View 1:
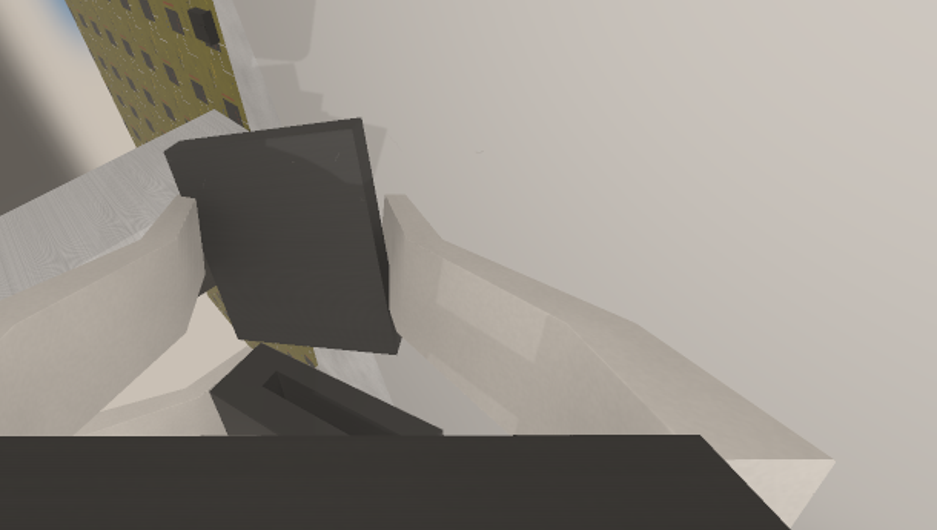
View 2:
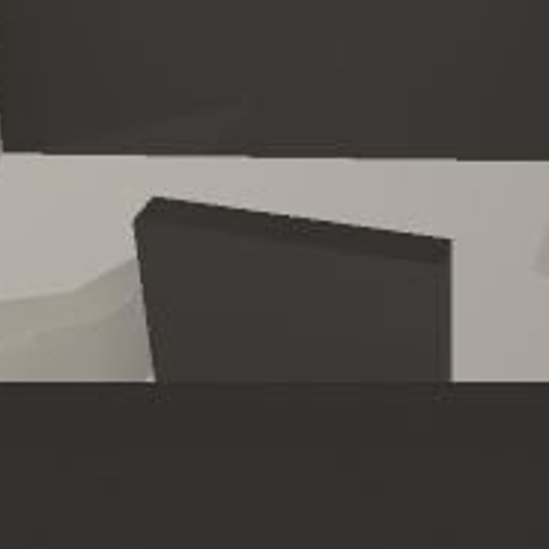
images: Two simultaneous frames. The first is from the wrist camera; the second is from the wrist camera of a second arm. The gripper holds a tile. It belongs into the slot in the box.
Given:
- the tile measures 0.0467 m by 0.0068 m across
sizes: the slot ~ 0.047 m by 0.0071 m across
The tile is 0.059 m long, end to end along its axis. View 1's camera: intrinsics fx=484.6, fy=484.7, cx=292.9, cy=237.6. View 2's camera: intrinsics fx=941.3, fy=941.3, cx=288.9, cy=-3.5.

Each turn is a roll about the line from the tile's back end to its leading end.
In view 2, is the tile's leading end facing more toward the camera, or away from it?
toward

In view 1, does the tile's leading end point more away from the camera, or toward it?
away

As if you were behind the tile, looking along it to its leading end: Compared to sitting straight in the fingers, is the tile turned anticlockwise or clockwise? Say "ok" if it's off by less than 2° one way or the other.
clockwise
